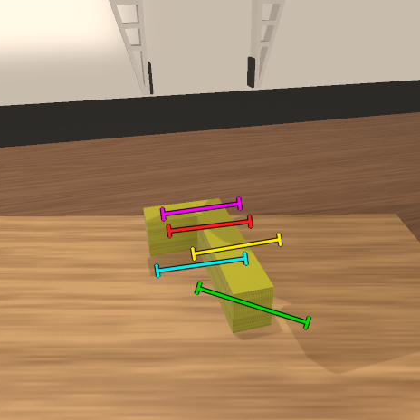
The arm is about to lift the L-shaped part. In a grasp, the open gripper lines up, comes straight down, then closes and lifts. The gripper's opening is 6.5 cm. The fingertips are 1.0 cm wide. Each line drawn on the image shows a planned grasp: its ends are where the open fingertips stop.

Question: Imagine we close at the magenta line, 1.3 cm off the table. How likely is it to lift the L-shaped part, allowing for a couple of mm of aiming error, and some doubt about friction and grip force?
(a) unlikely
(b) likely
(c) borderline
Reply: a
